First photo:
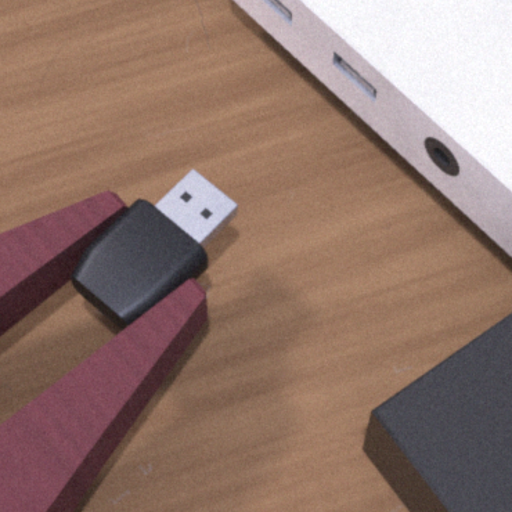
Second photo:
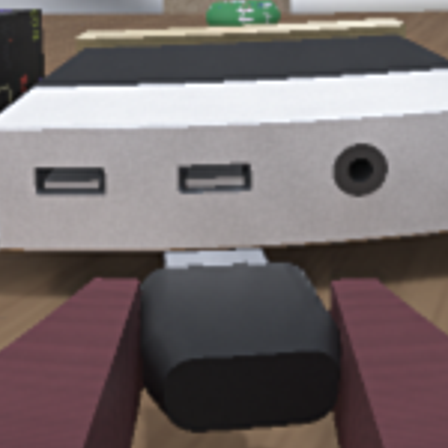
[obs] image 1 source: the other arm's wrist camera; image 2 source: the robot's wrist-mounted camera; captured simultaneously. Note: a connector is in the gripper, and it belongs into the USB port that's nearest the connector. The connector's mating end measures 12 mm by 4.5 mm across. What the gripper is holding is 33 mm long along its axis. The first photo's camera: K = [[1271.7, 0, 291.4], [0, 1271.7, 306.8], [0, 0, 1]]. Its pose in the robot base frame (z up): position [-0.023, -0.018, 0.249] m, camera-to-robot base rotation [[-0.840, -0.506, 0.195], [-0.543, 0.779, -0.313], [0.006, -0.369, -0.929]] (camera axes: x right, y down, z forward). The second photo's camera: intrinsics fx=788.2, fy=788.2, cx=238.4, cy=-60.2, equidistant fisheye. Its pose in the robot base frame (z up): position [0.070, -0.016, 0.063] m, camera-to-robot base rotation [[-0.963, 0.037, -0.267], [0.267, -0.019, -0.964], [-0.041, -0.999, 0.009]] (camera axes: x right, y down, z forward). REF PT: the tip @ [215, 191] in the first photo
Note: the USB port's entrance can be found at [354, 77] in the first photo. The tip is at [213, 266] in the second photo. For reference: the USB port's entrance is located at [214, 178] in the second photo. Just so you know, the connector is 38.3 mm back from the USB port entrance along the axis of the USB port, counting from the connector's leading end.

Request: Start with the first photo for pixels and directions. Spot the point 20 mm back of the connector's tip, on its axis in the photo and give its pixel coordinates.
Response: [146, 259]

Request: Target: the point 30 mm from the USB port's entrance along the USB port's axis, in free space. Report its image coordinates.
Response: [246, 165]

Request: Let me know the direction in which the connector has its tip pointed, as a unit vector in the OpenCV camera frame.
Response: [0.65, -0.69, 0.32]

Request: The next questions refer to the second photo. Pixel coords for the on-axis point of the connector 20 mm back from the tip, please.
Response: [234, 333]

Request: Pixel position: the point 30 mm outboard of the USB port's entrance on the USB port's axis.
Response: [213, 241]

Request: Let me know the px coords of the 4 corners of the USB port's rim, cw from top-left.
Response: [176, 165], [251, 162], [252, 191], [178, 194]

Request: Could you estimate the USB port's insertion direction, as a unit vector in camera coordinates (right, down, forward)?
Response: [-0.02, 0.01, 1.00]

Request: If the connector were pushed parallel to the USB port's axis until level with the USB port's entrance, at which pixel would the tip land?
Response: [215, 180]

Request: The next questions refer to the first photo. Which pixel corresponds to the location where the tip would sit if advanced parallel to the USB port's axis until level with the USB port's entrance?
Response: [354, 78]

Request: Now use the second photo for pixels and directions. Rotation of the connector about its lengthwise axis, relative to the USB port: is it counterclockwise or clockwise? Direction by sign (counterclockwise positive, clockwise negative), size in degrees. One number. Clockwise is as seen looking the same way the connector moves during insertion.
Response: -2

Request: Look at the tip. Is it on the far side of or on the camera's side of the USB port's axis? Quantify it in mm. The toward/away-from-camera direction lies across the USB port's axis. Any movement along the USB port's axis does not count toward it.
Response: 0.3 mm to the far side

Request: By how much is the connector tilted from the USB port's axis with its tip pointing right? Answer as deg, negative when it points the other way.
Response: -6

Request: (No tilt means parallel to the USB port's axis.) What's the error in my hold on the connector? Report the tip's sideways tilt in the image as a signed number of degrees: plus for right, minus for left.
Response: -6°

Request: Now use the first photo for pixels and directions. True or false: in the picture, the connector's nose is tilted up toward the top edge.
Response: True

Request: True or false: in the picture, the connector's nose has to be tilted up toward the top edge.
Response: False
